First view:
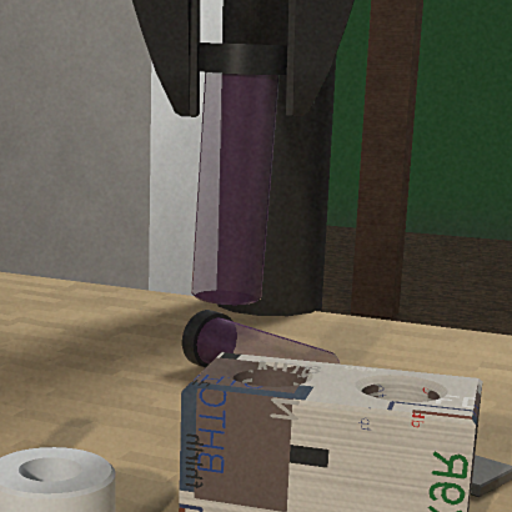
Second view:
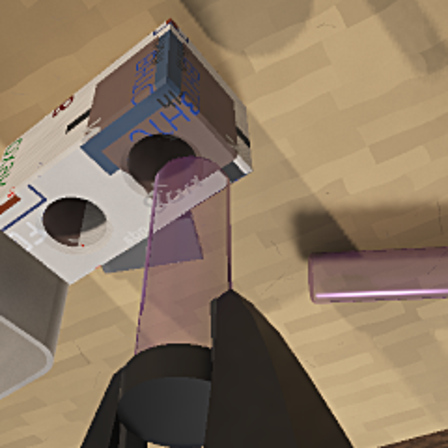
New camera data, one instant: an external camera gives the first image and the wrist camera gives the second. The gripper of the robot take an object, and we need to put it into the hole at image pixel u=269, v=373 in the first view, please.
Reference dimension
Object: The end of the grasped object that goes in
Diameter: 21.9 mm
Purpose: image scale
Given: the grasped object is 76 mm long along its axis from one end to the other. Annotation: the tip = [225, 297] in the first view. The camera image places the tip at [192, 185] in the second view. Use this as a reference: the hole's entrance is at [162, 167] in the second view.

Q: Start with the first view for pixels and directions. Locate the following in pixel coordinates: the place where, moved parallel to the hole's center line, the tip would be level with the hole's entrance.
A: [223, 371]

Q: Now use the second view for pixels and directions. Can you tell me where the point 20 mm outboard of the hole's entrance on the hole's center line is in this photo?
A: [159, 205]

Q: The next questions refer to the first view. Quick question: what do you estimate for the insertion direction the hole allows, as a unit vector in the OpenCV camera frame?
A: [0.00, 0.96, 0.28]

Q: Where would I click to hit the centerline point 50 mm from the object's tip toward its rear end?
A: [237, 135]

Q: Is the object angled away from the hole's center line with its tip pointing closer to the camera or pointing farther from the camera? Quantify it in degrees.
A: 0 deg

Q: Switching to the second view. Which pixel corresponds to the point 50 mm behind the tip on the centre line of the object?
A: [185, 317]

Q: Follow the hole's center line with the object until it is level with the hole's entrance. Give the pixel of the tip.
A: [192, 139]

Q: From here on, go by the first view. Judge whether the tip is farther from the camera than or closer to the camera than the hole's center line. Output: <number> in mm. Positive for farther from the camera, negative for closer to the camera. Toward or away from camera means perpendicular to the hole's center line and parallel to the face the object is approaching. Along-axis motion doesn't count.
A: 1

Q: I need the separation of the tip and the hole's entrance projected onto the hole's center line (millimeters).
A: 24 mm

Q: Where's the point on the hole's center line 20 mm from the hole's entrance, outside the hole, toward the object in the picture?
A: [272, 312]

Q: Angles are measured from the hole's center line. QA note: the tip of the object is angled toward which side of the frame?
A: Left

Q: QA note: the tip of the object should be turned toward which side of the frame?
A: Right

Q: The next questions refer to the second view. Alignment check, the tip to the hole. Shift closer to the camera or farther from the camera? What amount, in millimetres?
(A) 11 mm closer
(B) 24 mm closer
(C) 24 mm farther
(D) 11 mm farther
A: D

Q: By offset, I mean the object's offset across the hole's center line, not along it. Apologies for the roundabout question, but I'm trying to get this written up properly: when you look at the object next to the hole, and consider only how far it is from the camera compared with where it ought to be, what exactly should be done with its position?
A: Move it farther from the camera
